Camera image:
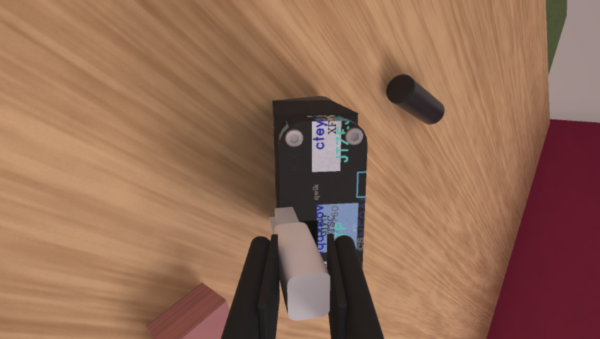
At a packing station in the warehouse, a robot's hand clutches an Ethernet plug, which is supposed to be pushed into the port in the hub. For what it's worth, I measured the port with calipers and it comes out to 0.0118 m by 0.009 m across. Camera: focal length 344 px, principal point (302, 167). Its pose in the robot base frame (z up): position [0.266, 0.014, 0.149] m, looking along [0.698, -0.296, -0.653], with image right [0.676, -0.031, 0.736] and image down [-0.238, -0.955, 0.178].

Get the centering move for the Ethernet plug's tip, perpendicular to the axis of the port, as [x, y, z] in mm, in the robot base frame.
[7.1, -7.5, 6.5]
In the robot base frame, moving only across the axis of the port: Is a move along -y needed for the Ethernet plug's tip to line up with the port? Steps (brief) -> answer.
Move right ≈ 8.6 mm, along [0.74, 0.13, 0.66]
Move to the far side ≈ 8.7 mm, along [0.08, -0.99, 0.10]
y: 8.6 × 0.13 + 8.7 × -0.99 = -7.5 mm
So: Yes
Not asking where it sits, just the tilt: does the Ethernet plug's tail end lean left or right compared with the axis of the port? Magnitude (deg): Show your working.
Tip at (284, 221)
30 mm back along its center line: (299, 266)
If it were straight, that would be at (288, 265)
The difference has a component of 9.9 px right
At about 3.45 px/mm, that's 9.9 / 3.45 = 2.9 mm
Its tail end leans asin(2.9 / 30) = 6° that way, so its tip points left
So: 6 degrees right
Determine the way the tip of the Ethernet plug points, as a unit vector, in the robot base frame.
[0.59, 0.01, -0.81]
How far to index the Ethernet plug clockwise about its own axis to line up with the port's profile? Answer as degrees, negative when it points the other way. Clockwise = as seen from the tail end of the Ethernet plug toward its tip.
0
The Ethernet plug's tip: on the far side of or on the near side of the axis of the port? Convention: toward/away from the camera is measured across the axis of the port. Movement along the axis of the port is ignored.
Near side
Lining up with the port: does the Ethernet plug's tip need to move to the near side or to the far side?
Far side
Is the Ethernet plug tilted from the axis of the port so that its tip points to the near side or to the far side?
Near side
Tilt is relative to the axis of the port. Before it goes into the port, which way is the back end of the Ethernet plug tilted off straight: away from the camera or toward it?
The back end is tilted 2° away from the camera.
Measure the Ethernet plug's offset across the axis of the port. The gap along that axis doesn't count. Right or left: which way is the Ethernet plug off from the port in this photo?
It's off to the left.
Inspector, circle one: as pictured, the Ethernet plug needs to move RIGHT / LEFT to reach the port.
Right
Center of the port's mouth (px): (309, 234)
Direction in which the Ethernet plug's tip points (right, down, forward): [-0.20, -0.29, 0.94]
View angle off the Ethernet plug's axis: 27 degrees
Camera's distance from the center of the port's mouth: 13.7 cm
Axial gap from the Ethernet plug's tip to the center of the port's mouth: 2.7 mm
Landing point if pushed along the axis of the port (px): (283, 218)
